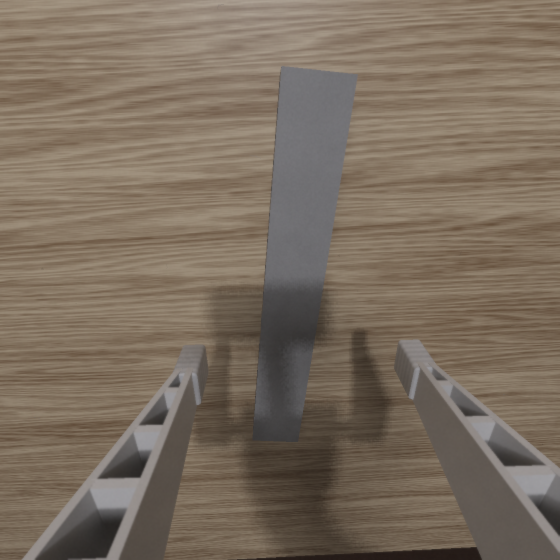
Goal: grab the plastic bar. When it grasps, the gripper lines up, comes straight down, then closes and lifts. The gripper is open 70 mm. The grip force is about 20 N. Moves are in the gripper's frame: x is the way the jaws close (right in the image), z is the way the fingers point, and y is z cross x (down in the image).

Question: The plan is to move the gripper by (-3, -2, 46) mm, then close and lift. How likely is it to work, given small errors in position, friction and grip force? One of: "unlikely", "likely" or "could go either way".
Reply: could go either way

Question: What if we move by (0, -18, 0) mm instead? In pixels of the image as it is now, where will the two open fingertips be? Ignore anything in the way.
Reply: (201, 316) and (402, 312)

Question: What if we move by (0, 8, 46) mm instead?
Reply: (224, 312) and (362, 309)

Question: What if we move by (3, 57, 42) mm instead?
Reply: (235, 391) and (360, 388)

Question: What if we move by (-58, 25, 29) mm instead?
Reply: (100, 363) and (247, 360)
